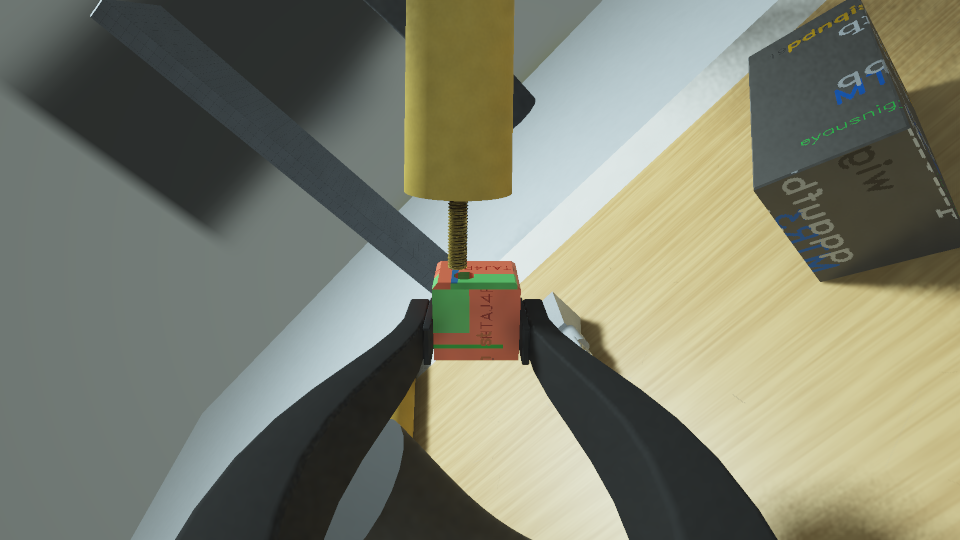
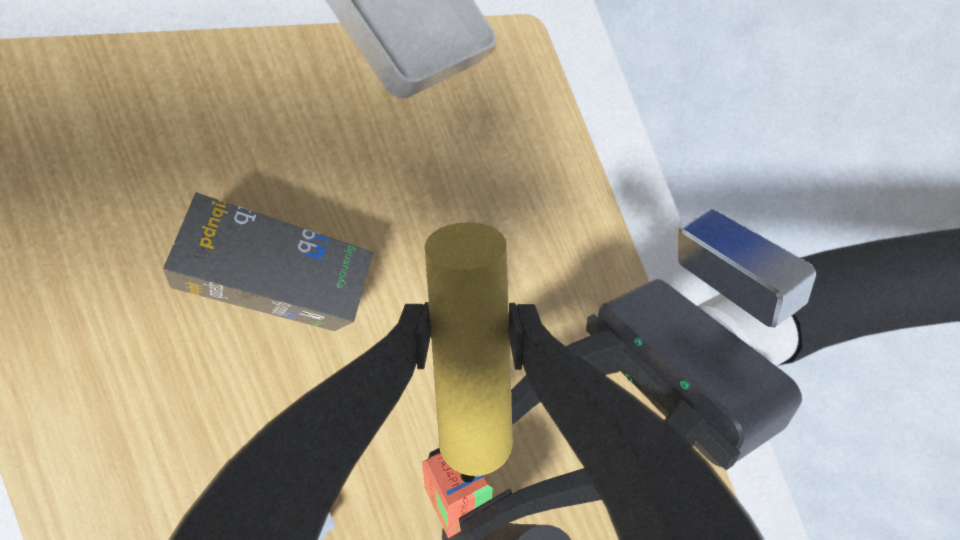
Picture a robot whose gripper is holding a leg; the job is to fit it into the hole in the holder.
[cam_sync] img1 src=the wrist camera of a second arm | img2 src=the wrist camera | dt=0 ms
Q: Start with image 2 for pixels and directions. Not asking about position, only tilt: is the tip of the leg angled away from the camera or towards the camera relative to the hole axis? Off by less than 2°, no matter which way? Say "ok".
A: ok
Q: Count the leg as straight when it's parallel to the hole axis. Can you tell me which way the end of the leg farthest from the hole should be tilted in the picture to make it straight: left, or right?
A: Right
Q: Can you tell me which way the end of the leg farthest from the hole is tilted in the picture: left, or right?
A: Left
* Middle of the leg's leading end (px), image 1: (457, 267)
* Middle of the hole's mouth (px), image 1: (464, 275)
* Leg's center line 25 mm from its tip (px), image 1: (458, 183)
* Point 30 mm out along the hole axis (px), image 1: (463, 178)
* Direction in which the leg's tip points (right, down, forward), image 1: [-0.02, 0.95, 0.31]
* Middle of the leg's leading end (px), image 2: (477, 470)
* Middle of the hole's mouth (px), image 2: (467, 475)
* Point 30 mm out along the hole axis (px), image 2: (467, 437)
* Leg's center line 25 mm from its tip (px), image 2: (475, 437)
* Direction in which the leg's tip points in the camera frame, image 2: [0.03, 0.79, 0.61]
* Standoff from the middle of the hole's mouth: 4 mm
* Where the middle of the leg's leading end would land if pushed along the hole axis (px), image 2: (477, 475)
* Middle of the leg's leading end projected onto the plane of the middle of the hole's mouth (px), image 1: (457, 280)
